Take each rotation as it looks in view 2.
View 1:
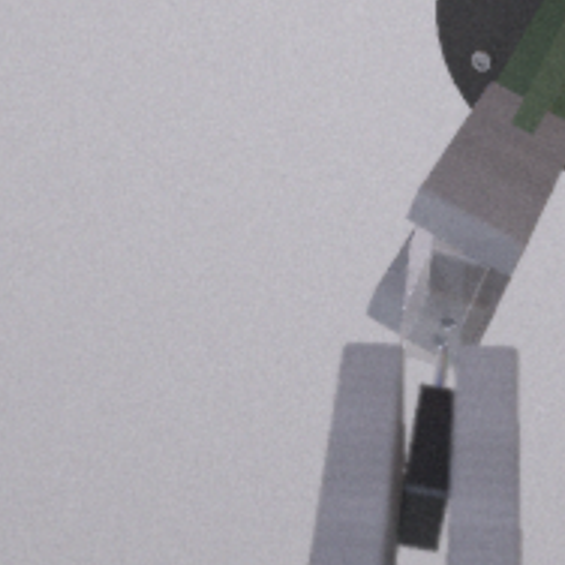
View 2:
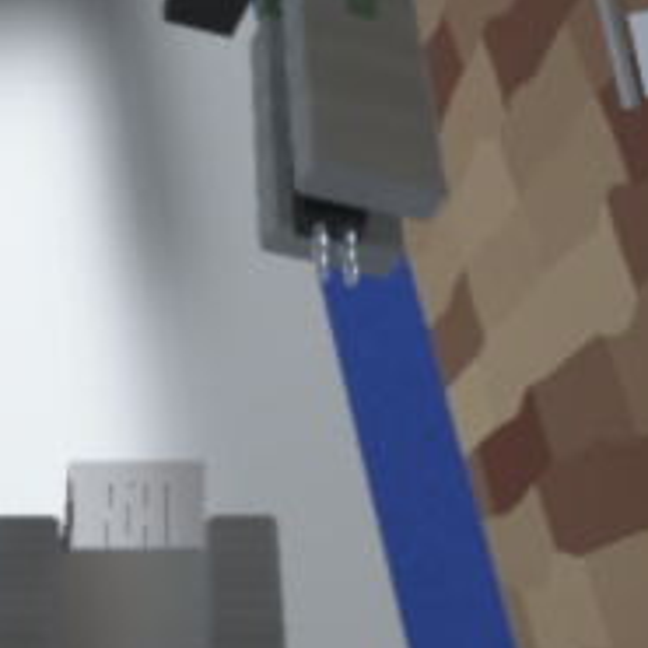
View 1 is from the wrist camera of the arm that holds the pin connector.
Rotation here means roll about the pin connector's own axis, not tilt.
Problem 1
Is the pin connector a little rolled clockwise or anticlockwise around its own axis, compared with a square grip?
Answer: anticlockwise
